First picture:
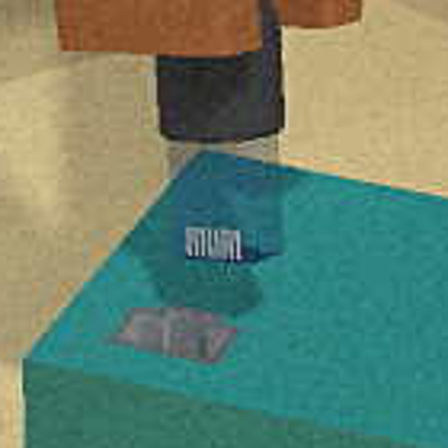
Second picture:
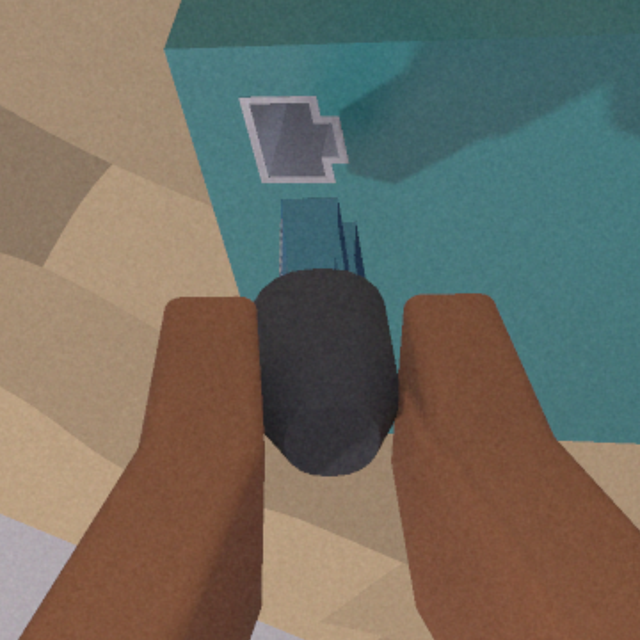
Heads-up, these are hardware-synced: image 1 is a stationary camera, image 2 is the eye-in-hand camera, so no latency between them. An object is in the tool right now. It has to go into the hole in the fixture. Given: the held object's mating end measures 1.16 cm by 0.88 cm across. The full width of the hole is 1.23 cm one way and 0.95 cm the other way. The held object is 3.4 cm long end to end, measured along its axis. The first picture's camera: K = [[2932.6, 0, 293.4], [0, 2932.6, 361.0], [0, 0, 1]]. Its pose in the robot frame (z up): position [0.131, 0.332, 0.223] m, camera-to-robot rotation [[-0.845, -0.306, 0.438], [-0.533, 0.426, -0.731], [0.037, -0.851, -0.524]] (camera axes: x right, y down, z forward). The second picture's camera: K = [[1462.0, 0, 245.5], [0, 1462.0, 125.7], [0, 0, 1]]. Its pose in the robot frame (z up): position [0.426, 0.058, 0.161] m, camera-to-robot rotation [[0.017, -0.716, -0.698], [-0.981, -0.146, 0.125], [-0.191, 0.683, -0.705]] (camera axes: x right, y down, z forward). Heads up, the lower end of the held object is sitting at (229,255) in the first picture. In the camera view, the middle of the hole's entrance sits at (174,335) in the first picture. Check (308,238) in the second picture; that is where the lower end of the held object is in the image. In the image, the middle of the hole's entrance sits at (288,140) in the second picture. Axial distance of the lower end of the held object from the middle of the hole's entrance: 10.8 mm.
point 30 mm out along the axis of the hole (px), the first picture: (178,116)
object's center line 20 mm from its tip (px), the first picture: (220,91)
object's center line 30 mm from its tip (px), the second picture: (328,413)
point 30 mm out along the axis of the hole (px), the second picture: (239,335)
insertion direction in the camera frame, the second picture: [0.19, -0.68, 0.71]
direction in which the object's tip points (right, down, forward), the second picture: [-0.03, -0.51, 0.86]
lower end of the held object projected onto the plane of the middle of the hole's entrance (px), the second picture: (322,173)
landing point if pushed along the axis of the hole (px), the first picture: (226,331)
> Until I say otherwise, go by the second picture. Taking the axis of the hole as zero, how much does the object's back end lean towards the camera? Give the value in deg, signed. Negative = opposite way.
15
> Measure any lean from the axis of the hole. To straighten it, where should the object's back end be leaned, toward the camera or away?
It should be leaned away from the camera.
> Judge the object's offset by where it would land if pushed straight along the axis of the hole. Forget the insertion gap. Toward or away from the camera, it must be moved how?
Toward the camera
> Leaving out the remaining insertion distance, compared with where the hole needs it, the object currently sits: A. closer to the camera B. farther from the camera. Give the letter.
B
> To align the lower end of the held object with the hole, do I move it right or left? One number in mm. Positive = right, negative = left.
-5
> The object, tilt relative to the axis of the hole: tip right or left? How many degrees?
left, 11°
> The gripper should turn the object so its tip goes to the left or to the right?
So the tip goes to the right.
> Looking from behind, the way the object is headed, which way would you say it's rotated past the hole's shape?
Clockwise.
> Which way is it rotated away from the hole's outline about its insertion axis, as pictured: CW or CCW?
CW
